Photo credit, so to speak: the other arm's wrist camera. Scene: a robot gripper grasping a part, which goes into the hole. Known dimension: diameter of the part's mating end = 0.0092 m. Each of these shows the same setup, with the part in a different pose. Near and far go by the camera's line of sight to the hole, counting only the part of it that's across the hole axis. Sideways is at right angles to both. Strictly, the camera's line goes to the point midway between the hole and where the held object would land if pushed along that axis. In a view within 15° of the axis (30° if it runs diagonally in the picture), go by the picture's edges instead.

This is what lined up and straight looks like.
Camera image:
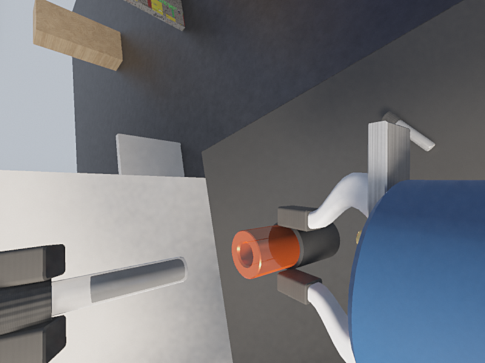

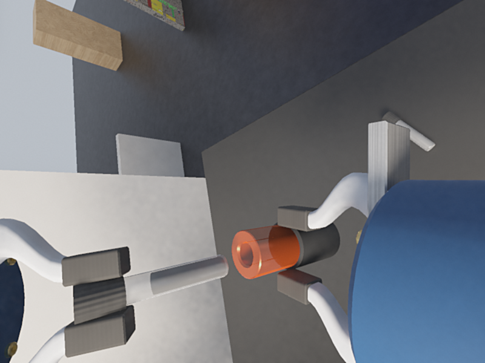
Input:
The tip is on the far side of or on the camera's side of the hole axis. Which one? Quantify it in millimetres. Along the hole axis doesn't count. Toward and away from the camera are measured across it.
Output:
3.6 mm to the far side
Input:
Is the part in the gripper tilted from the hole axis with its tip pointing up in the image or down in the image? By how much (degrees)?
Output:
0.9 degrees up
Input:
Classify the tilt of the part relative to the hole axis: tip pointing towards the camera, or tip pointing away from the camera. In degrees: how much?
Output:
3.9 degrees towards
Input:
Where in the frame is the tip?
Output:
[223, 265]
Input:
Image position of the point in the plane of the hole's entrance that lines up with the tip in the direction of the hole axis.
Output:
[241, 260]
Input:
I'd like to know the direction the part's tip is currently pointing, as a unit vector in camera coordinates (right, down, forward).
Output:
[0.83, -0.04, 0.55]
